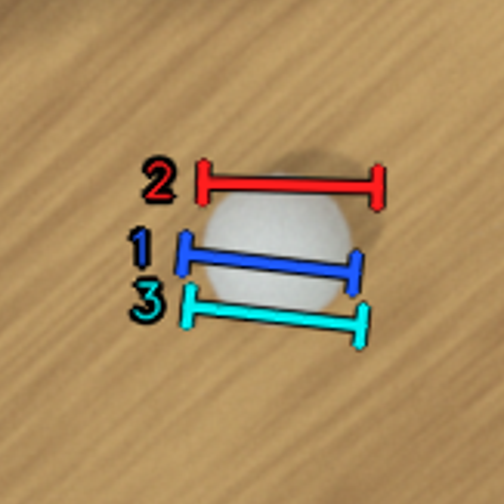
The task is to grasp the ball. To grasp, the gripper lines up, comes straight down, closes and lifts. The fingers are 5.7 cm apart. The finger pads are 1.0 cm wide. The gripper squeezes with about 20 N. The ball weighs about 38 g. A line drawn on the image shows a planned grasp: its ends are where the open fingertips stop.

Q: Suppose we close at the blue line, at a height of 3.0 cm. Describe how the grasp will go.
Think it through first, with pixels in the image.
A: Open fingertips: (184, 253) and (354, 273)
Way in: clear.
The fingers overlap it by 1.9 cm from their tips.
Width at the pads: 4.7 cm
Once gripped, the pads press on it about 10° from head-on.
Weight: about 38 g
Center of mass: (277, 248), 0.4 cm horizontally from the middle of where it's gripped
The pads can hold that.
Answer: It's held firmly, and lifts cleanly.
